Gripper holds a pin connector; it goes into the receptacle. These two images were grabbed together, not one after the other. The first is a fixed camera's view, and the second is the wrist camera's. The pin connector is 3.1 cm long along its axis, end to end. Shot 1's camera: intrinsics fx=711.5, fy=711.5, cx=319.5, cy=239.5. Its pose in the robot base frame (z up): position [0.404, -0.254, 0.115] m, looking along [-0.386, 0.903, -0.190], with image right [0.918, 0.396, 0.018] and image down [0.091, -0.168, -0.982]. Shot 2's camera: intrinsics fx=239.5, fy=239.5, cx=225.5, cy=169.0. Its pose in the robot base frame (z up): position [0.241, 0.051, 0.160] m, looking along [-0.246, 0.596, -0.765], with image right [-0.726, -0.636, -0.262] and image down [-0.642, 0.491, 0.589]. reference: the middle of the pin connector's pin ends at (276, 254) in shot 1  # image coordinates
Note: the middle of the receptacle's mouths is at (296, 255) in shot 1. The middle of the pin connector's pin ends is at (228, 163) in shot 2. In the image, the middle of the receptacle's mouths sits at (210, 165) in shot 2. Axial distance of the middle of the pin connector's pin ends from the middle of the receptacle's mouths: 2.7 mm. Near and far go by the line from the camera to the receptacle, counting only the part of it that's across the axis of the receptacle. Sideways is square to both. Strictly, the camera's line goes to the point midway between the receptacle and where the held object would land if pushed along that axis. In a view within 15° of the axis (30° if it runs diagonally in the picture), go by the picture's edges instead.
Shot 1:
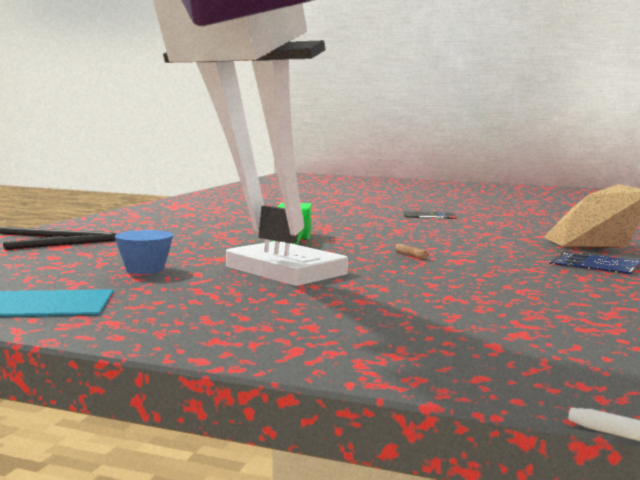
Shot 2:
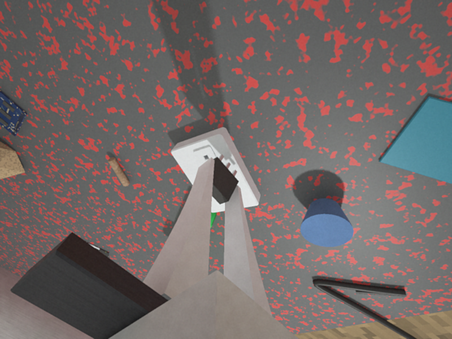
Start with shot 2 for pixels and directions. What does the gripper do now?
Swing the pin connector's tail end 5° right and 5° closer to the camera, pivoting on its tip. Turn it 15° clockwise, as seen from its tail end. Move the pin connector 12 mm left and 12 mm farther from the camera. Then guide it straight in.
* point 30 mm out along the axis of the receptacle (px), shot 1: (296, 211)
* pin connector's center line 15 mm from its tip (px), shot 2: (221, 175)
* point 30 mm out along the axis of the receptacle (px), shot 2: (197, 189)
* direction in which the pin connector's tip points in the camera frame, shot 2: [0.37, -0.61, 0.70]
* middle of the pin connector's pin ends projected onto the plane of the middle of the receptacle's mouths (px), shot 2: (229, 161)
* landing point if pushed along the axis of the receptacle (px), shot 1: (276, 258)
